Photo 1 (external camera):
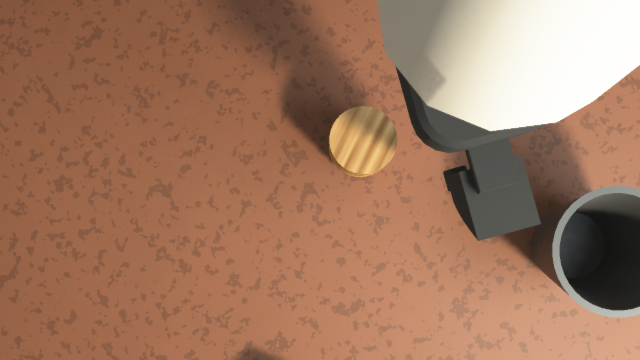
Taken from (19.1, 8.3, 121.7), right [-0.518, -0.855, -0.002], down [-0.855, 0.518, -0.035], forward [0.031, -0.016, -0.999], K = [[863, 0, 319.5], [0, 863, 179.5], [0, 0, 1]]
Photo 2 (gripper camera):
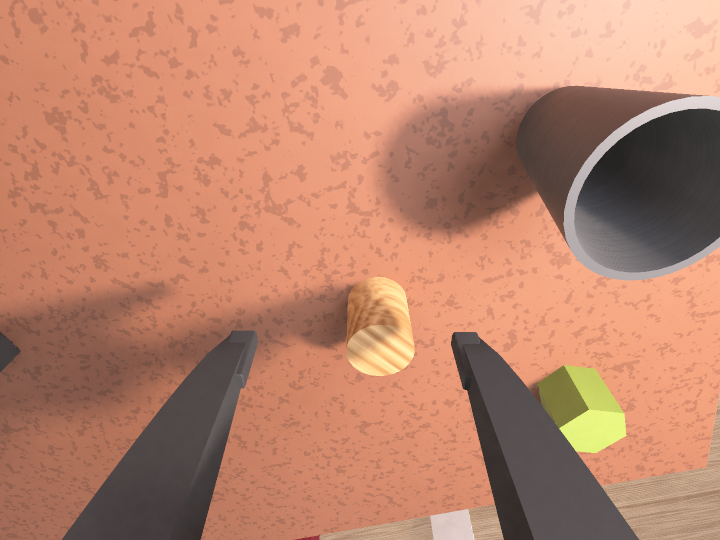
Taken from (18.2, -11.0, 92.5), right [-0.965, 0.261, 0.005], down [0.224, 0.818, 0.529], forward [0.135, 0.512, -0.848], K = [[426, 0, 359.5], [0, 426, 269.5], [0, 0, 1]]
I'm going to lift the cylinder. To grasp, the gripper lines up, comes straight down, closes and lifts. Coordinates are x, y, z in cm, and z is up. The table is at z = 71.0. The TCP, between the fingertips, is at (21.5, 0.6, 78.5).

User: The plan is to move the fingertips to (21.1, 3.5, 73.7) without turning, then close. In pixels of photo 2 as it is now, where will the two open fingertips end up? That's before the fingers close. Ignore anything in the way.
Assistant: (302, 315) and (450, 316)

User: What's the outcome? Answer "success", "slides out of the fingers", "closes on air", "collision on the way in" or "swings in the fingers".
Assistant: success
